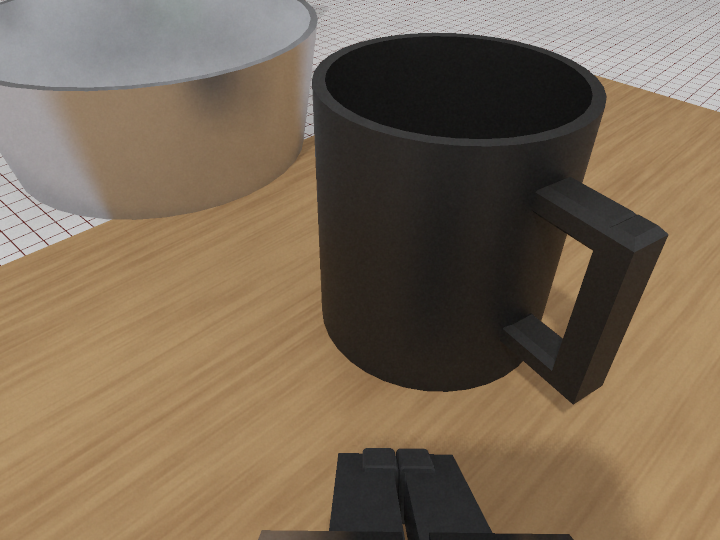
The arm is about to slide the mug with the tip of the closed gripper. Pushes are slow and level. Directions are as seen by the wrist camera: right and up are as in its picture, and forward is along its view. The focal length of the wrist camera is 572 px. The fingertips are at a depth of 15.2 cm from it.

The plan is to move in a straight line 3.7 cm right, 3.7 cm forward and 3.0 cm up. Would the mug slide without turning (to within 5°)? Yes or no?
No

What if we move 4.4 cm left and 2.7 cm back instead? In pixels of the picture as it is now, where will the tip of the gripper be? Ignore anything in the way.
[202, 518]

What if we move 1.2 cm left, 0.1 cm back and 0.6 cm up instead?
[348, 452]

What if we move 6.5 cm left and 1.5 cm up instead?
[150, 418]
